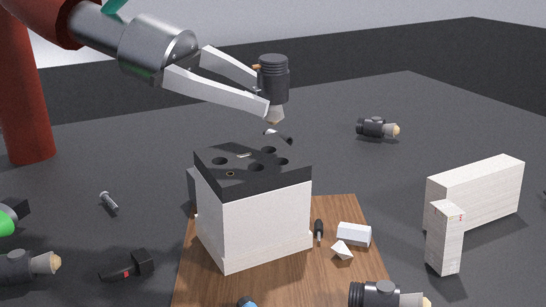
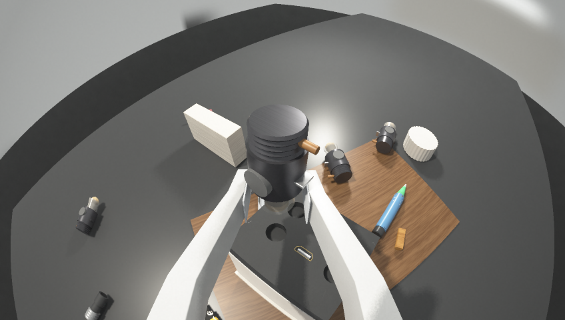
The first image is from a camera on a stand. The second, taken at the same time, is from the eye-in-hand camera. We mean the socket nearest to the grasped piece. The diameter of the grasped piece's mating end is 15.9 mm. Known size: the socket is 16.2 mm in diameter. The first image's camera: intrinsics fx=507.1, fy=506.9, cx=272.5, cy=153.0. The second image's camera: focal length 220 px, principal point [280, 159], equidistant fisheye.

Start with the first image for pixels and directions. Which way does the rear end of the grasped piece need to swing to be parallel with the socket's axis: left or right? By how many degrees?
0.0°
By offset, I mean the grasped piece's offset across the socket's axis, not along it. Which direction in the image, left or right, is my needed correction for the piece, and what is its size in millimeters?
Left, 3.9 mm
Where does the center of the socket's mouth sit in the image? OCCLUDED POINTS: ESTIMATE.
[268, 149]
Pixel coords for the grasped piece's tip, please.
[272, 122]
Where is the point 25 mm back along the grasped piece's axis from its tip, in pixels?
[272, 99]
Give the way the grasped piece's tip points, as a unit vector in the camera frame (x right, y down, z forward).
[-0.01, 0.88, 0.48]
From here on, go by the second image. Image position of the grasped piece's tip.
[276, 205]
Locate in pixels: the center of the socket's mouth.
[276, 232]
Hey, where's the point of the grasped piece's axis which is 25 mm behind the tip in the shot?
[276, 181]
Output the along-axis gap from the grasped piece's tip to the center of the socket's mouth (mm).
31.5
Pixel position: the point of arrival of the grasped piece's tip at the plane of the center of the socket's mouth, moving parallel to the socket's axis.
[276, 227]
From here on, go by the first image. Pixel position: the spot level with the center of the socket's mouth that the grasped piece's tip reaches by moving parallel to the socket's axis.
[272, 150]
